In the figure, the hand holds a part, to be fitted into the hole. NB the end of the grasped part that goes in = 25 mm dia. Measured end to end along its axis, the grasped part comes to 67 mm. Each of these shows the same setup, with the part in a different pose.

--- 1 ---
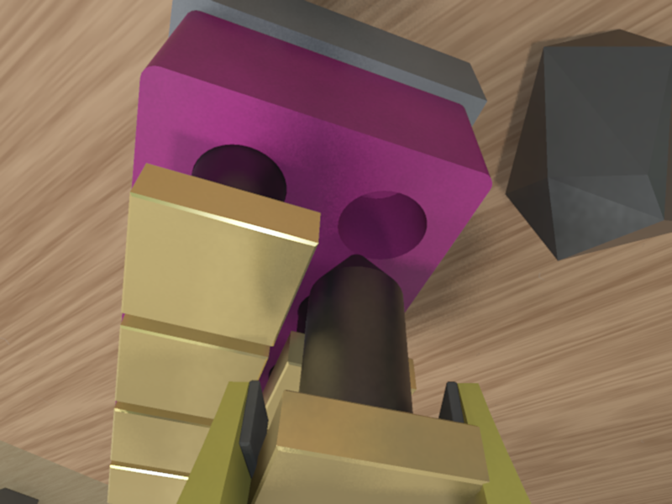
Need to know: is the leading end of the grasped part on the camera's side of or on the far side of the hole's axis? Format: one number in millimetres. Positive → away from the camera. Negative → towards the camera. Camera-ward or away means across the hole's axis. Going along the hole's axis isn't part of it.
+6.6

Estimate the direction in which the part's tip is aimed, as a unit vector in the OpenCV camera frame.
[0.04, -0.67, 0.74]

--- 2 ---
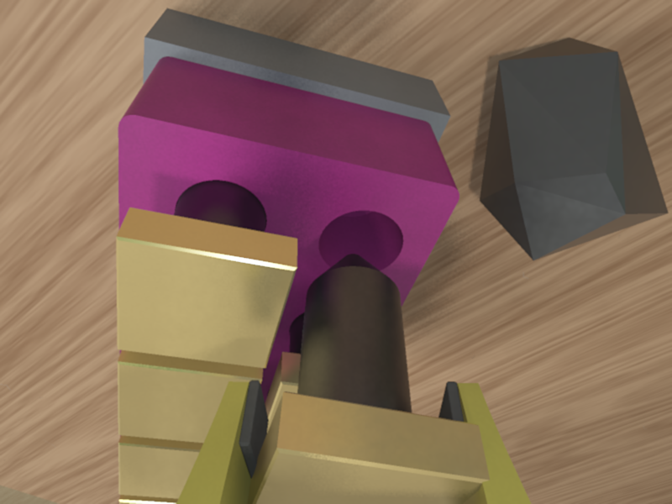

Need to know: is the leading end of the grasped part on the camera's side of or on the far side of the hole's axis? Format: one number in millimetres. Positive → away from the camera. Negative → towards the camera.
-1.3

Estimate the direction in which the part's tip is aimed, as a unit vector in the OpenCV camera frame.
[0.02, -0.67, 0.74]

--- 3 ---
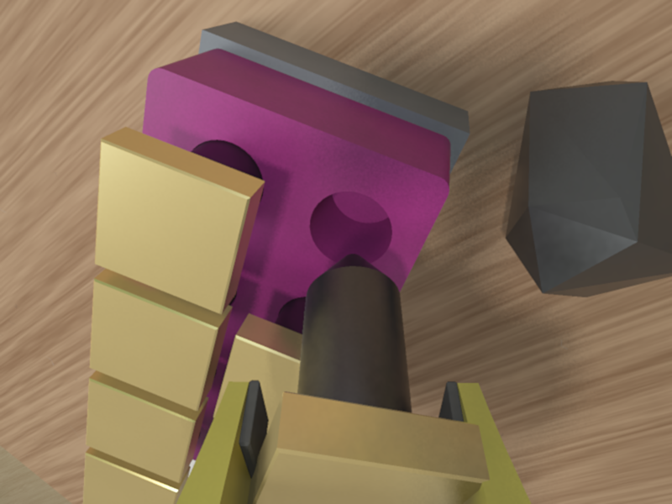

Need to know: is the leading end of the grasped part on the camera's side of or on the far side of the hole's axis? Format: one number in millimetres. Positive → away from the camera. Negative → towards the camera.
+2.5

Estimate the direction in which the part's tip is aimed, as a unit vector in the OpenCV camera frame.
[0.02, -0.67, 0.74]

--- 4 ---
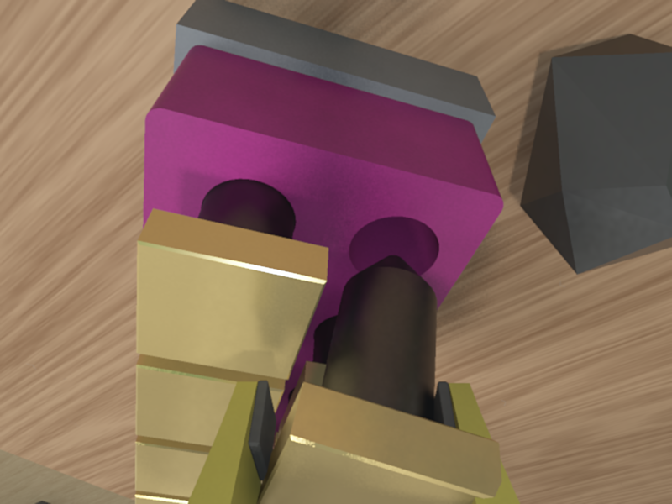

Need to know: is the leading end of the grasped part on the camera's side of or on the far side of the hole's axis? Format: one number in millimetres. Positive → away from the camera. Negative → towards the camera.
+2.7

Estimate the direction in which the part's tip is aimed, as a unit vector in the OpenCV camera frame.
[0.17, -0.66, 0.73]

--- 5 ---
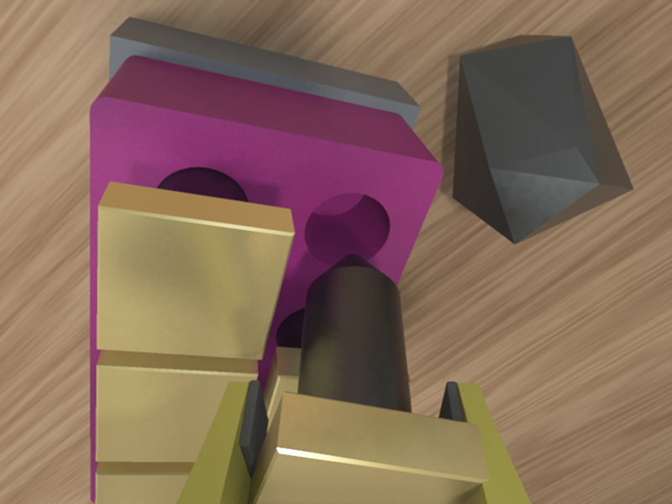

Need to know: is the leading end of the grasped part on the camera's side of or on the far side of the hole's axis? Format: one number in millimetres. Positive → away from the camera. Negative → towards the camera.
+5.1

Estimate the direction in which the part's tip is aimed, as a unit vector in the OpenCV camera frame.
[0.02, -0.67, 0.74]

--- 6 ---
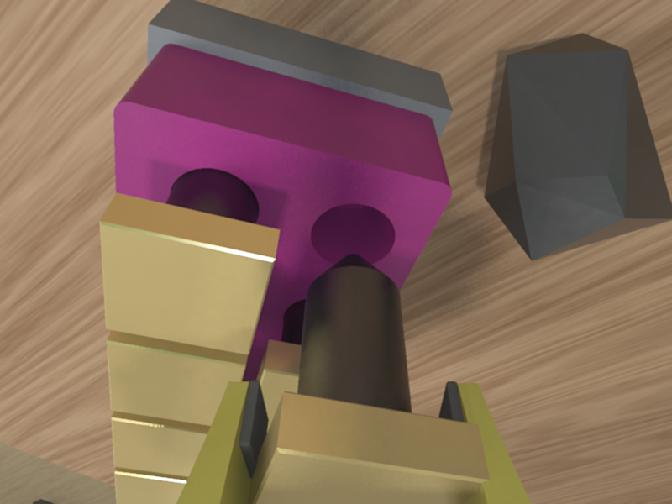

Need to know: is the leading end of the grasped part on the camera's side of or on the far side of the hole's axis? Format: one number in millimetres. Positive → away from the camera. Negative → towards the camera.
0.0

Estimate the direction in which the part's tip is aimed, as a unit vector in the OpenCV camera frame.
[0.02, -0.67, 0.74]

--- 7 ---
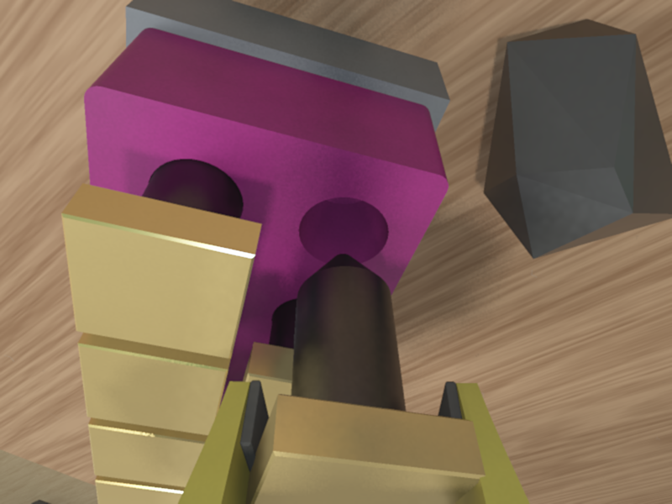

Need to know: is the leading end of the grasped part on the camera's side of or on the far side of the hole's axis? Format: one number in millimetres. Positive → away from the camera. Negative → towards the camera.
+6.4

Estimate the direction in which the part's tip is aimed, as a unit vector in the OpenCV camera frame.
[-0.01, -0.67, 0.74]

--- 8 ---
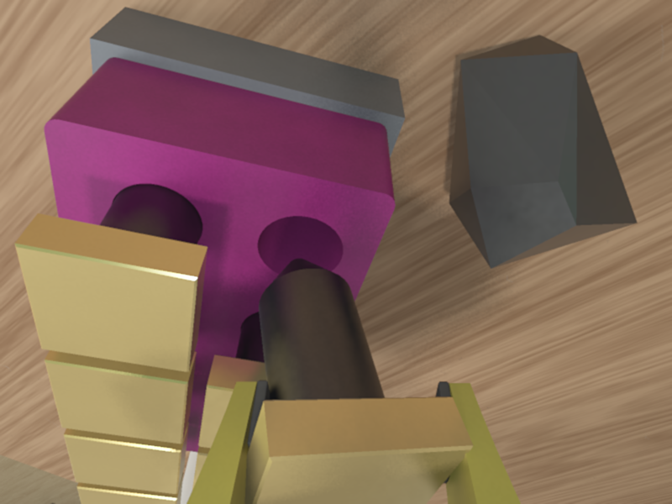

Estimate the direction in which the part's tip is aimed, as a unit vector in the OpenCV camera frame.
[-0.20, -0.64, 0.74]
